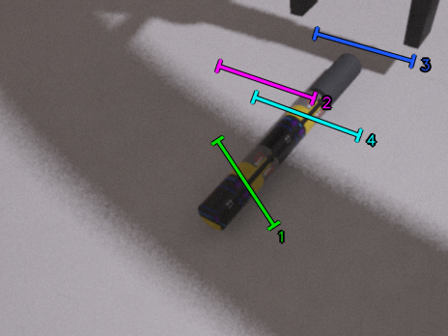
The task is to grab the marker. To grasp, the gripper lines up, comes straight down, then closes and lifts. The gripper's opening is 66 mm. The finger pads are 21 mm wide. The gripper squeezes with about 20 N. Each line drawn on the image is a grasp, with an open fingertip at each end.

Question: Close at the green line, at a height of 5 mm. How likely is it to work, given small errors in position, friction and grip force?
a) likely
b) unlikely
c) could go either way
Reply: a
